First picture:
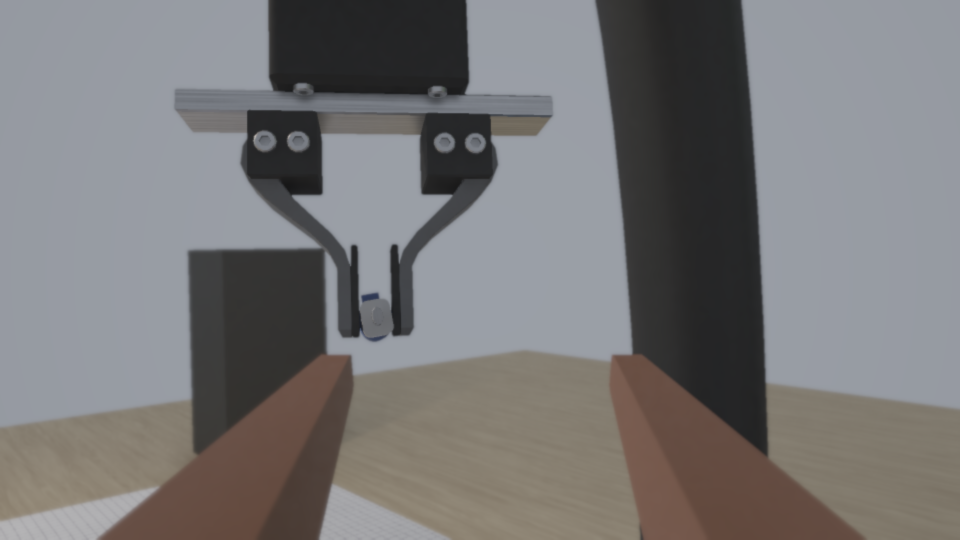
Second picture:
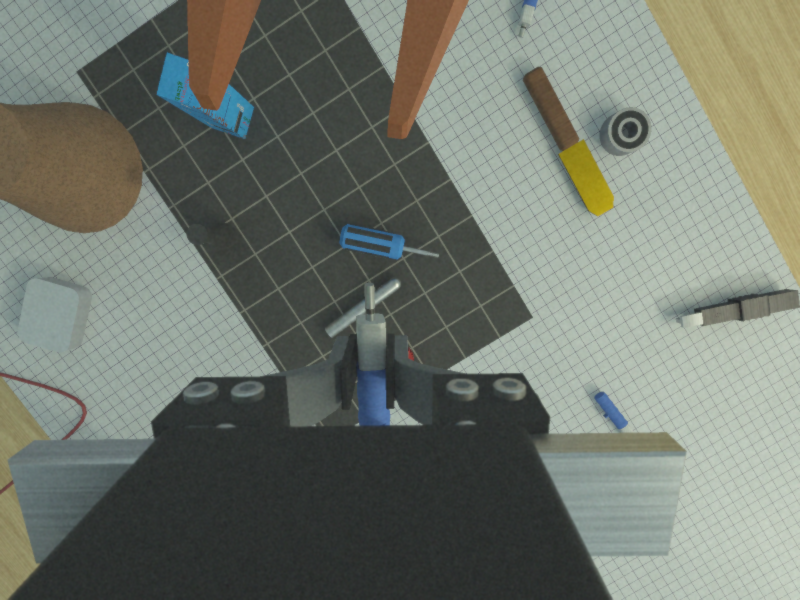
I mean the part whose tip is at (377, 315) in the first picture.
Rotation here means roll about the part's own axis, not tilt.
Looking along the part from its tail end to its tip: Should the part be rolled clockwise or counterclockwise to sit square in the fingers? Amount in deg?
Counterclockwise, 9°
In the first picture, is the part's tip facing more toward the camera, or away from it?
Toward
